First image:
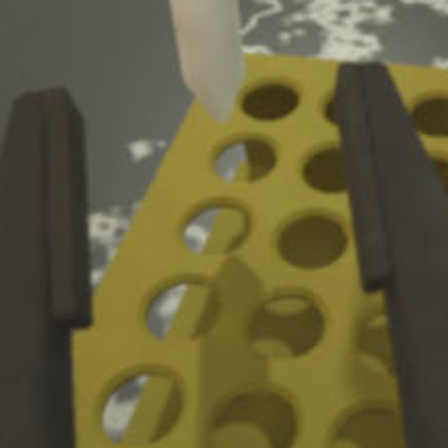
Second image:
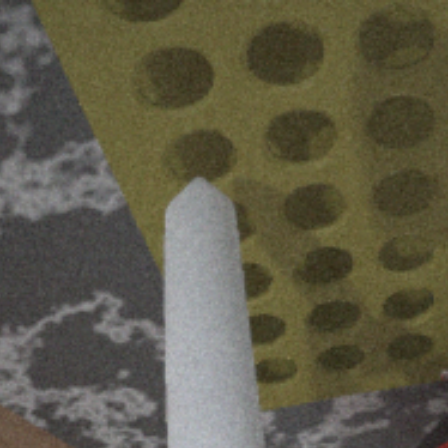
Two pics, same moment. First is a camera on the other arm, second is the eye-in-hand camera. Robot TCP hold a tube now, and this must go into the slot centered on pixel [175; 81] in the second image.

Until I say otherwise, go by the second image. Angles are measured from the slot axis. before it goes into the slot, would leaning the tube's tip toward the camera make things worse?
no
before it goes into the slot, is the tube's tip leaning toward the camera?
no
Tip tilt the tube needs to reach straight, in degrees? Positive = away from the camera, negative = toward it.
-6°
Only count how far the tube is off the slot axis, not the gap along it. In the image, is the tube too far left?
No
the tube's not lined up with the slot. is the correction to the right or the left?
to the left
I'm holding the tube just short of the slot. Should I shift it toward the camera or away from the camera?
I should shift it toward the camera.
